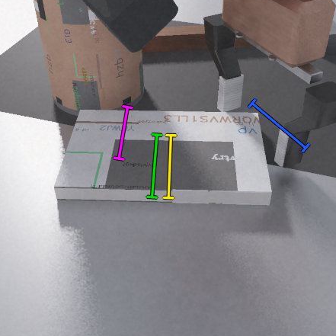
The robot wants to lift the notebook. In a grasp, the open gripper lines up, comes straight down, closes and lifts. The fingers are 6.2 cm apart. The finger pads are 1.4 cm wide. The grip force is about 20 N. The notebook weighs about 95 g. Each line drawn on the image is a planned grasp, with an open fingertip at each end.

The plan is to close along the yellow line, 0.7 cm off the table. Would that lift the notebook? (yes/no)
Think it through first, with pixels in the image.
Open fingertips: [168, 197] and [171, 135]
Way in: a finger hits the notebook at [161, 125].
Answer: no
